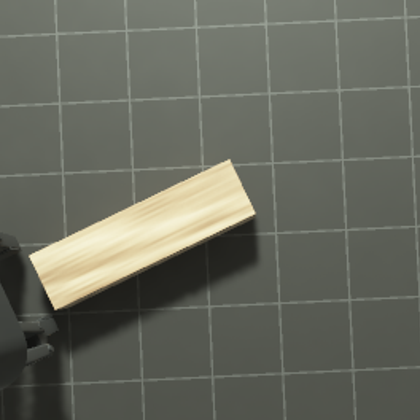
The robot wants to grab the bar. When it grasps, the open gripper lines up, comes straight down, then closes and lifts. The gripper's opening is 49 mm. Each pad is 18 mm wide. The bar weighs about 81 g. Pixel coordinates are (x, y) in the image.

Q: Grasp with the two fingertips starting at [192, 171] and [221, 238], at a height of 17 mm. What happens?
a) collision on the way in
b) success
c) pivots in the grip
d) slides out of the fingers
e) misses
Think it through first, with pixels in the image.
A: Way in: clear.
The fingers overlap it by 6 mm from their tips.
Width at the pads: 40 mm
Once gripped, the pads press on it head-on.
Weight: about 81 g
Center of mass: [145, 235], 47 mm horizontally from the middle of where it's gripped
The pads can hold that.
Answer: b
